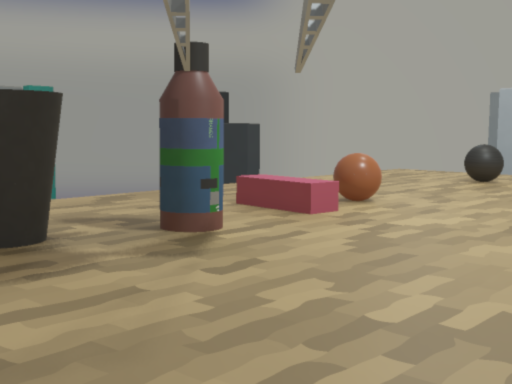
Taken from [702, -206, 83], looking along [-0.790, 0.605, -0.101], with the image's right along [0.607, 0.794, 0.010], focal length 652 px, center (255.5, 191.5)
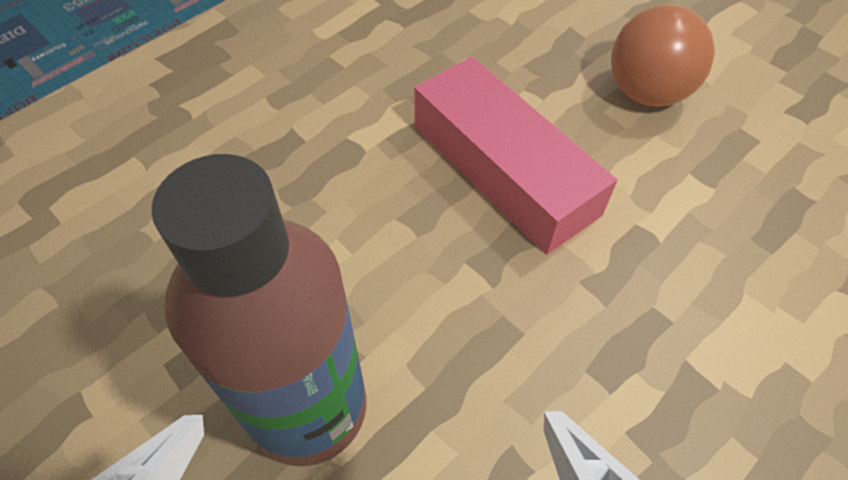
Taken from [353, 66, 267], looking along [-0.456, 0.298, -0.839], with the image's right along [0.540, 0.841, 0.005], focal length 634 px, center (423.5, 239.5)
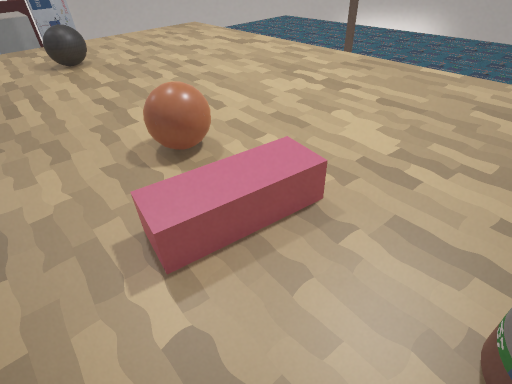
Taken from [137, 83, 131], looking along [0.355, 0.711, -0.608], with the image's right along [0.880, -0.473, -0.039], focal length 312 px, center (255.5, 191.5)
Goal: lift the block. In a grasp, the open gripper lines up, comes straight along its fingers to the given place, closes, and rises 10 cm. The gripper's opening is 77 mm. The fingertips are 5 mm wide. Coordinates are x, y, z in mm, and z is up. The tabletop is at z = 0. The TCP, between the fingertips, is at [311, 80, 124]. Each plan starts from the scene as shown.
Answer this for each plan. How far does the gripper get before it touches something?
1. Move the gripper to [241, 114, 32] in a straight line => About 30 mm
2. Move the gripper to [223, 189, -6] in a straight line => About 30 mm
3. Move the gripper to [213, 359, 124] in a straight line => All the way
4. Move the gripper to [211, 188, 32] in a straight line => About 28 mm
